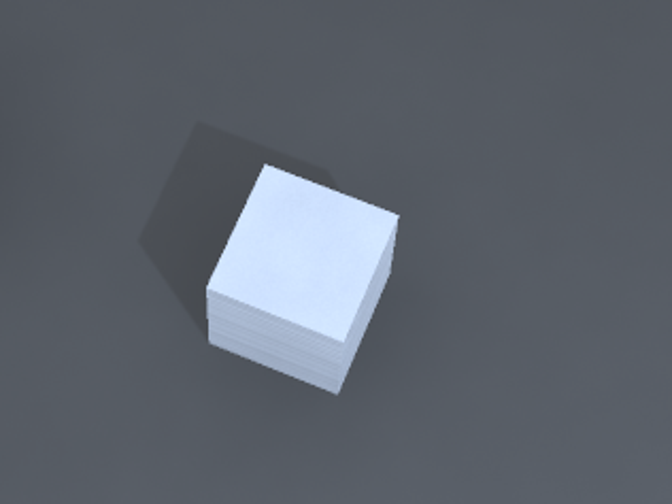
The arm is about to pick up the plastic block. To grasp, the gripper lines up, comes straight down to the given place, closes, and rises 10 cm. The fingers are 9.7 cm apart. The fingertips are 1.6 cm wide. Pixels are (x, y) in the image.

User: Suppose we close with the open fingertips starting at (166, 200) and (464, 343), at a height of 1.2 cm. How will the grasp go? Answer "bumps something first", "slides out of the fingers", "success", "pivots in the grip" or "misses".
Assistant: success
